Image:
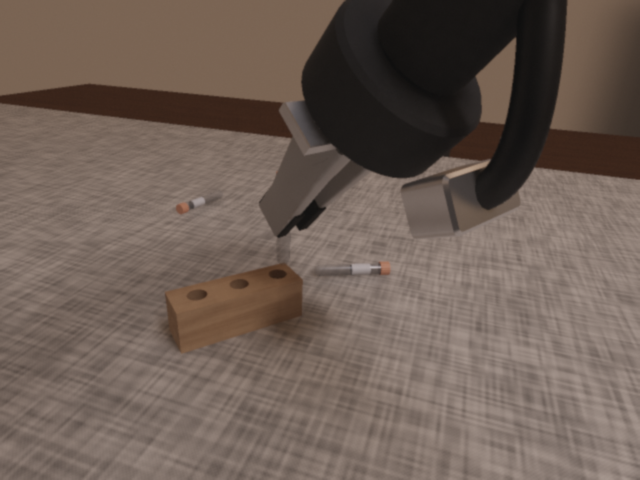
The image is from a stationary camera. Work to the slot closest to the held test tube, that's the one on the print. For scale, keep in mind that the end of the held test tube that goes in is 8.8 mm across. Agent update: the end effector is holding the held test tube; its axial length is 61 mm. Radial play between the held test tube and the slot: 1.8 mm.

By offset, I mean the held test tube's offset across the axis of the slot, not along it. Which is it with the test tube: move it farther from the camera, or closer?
Move it farther from the camera, 6 mm.

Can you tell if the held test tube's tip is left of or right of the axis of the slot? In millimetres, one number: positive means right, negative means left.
+4

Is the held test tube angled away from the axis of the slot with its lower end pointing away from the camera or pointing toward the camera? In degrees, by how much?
toward, 3 degrees
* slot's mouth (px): (277, 274)
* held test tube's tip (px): (282, 264)
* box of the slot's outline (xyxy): [268, 269, 286, 278]
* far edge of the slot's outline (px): (277, 269)
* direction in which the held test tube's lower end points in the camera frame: [-0.05, 0.92, 0.38]
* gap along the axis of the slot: 11 mm
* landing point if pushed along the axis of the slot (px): (282, 278)
